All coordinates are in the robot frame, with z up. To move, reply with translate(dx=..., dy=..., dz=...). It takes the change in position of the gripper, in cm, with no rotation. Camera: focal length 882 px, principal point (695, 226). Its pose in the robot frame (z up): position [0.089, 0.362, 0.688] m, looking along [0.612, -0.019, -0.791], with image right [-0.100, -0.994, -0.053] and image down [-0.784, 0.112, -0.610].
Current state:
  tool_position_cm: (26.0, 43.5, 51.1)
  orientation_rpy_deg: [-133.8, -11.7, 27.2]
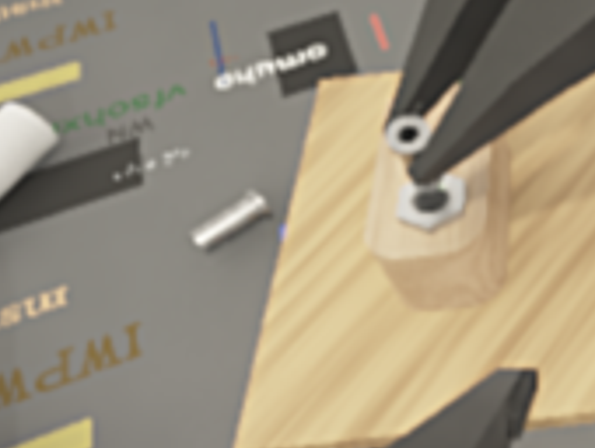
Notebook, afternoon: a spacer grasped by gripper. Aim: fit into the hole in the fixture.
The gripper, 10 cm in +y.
translate(dx=0.0, dy=10.0, dz=0.0)

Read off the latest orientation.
[-133.8, -11.7, 27.2]
